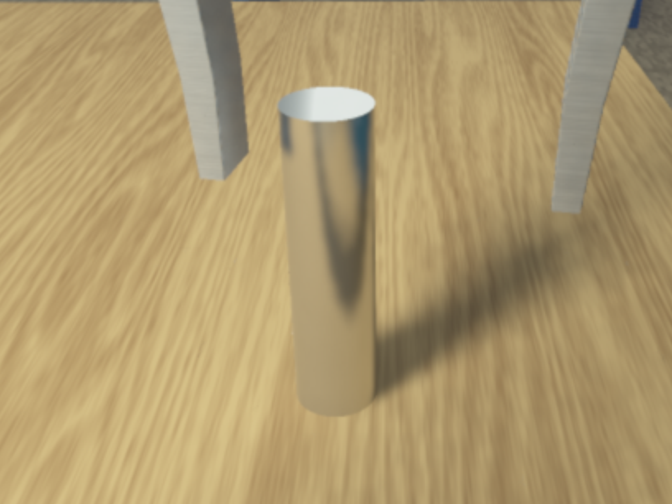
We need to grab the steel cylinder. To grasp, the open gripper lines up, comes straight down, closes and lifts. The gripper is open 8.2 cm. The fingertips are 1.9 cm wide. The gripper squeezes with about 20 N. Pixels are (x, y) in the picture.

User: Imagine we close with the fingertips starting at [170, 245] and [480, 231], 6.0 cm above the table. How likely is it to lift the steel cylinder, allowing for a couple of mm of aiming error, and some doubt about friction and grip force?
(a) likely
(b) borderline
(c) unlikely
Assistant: a
